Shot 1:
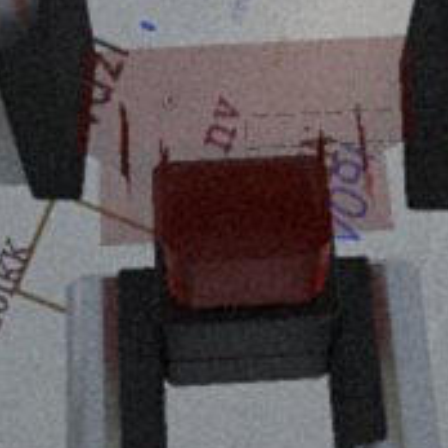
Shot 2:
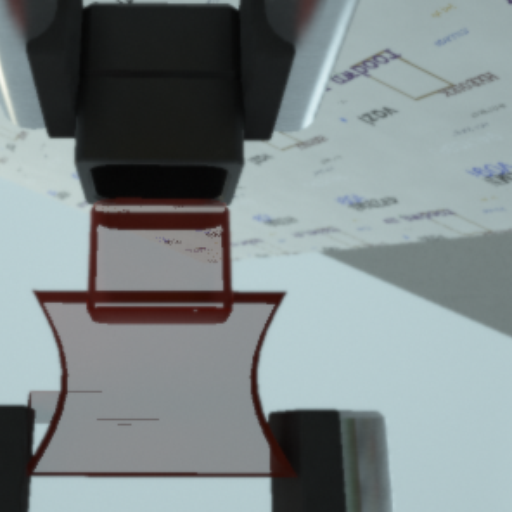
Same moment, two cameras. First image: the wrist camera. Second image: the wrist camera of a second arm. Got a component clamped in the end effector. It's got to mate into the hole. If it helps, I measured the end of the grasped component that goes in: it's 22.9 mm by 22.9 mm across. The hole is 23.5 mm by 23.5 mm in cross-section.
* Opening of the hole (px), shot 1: (244, 236)
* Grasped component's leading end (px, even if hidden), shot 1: (244, 235)
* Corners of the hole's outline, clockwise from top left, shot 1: (165, 172), (312, 165), (327, 303), (170, 312)
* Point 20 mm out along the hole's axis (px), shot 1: (245, 175)
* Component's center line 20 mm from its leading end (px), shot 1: (244, 172)
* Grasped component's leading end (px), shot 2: (159, 215)
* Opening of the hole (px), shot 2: (158, 186)
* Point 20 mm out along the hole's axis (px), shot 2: (157, 300)
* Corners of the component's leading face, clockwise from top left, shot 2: (92, 198), (228, 198), (218, 230), (100, 229)
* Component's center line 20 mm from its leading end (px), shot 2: (159, 336)
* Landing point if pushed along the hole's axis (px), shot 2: (160, 181)
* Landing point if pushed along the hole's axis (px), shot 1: (243, 251)
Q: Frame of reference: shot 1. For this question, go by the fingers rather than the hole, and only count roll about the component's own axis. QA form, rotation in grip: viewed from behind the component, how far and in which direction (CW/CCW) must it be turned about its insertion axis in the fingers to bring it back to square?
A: 5° CW
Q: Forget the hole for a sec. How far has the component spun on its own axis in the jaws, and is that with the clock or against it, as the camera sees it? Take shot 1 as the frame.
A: 5 degrees against the clock
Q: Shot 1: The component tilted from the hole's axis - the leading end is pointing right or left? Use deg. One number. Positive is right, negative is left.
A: 0
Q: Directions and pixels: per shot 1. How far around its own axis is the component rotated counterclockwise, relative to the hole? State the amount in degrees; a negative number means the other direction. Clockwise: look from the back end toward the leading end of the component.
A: 0
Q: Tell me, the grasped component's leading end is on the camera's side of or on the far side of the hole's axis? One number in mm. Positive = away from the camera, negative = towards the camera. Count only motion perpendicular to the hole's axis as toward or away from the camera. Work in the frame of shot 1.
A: -2.6
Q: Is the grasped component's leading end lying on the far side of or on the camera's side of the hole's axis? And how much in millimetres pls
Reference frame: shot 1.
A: 2.6 mm to the camera's side
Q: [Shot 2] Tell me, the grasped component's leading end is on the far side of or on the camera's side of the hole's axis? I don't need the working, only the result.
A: Camera's side
